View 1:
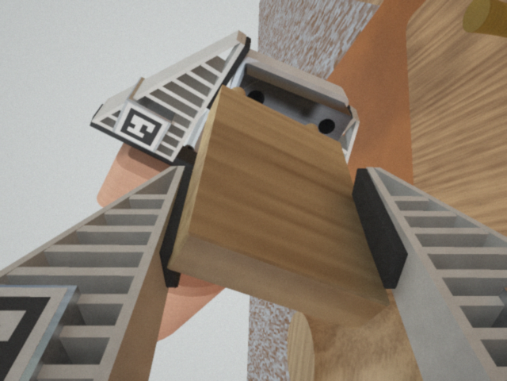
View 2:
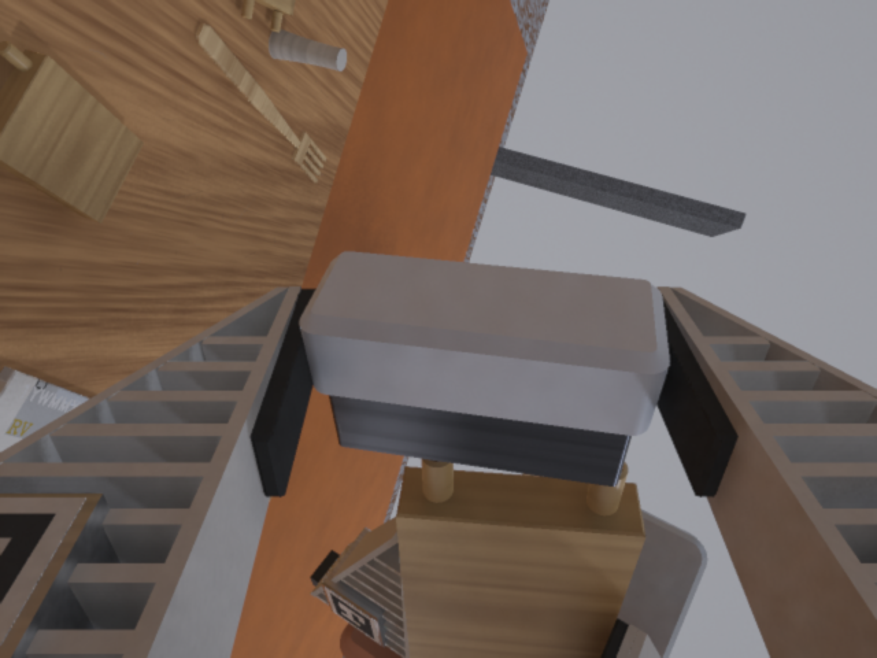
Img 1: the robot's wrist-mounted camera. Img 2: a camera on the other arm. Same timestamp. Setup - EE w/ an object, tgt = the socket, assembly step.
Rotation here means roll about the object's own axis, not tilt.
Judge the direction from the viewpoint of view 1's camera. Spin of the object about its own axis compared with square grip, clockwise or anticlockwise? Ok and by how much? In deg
clockwise, 27°
